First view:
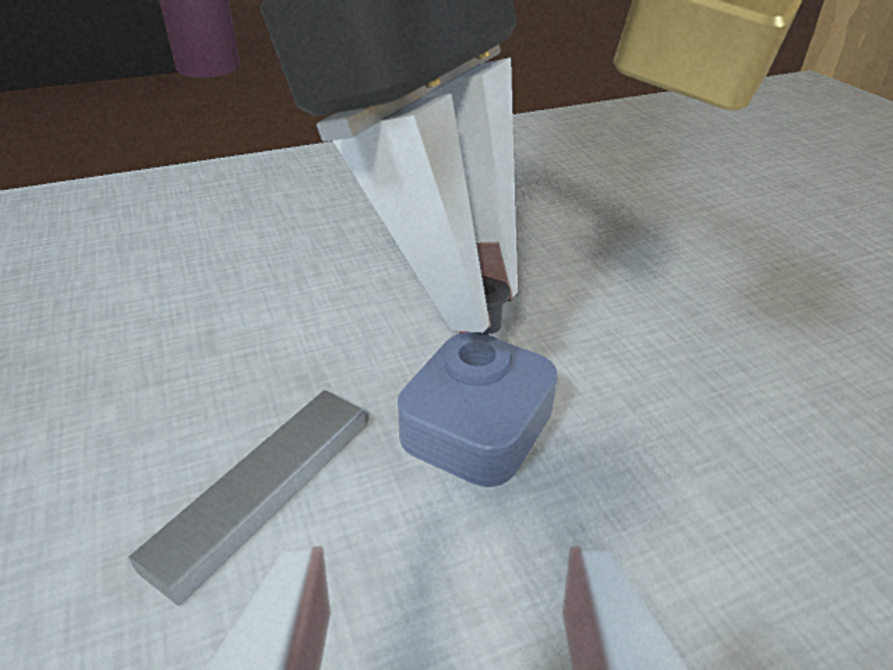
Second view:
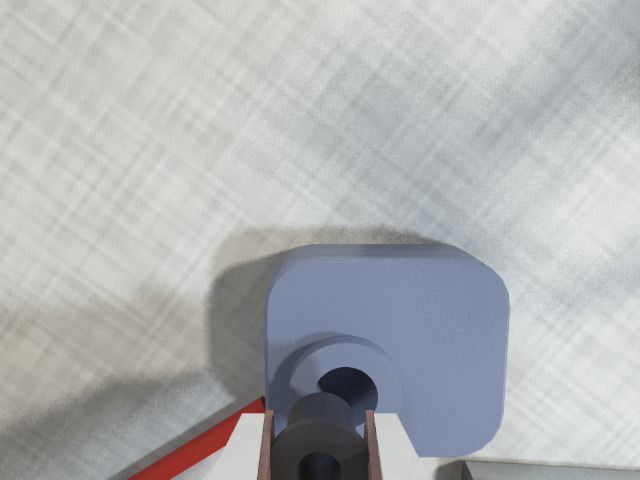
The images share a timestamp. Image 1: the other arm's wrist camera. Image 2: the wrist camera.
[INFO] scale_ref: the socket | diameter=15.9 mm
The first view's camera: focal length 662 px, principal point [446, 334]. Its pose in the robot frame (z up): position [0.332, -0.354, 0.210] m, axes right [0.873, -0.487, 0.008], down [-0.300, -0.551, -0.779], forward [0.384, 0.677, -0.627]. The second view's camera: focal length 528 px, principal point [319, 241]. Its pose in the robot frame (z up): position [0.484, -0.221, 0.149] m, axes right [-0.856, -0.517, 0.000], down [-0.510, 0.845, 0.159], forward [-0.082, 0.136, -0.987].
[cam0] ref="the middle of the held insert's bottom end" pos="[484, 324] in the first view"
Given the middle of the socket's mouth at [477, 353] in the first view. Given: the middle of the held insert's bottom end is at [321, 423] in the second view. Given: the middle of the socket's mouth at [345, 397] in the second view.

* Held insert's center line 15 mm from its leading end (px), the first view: [485, 293]
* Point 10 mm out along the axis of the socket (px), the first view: [478, 335]
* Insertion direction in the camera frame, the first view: [-0.01, 0.78, 0.63]
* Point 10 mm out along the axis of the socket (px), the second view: [347, 418]
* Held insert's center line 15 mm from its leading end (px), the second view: [319, 465]
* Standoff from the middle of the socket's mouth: 11.9 mm
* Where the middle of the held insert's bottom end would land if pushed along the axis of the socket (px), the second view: [321, 399]
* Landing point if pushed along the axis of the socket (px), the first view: [482, 346]

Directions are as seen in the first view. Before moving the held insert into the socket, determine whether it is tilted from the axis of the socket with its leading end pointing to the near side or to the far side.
Near side

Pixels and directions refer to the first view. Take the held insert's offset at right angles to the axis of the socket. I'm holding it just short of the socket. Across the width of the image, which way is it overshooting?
To the right.

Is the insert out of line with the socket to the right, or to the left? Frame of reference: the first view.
right

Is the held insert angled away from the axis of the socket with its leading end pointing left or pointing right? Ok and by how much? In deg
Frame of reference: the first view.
Right, 1°

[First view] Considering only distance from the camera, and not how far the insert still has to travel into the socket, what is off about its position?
It is too far from the camera

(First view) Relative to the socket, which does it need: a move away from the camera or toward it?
toward

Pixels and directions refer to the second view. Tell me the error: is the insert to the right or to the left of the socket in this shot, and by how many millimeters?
To the left, 5.8 millimeters

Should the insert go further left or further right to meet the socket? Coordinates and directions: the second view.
right
